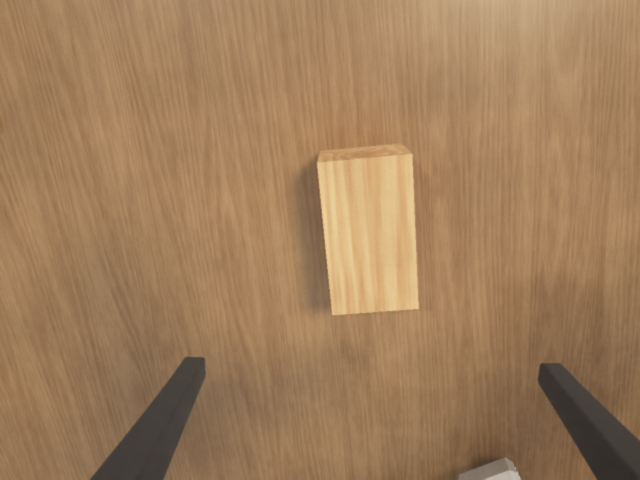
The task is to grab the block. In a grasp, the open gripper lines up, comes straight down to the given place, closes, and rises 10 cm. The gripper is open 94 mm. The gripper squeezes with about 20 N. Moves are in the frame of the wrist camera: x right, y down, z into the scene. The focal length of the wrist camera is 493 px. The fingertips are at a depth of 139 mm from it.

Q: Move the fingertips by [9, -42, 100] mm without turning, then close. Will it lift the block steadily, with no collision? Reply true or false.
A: true

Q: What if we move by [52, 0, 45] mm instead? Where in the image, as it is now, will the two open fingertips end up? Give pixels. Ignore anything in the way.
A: [370, 335] and [625, 339]

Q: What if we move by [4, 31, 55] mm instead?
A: [247, 410] and [486, 414]
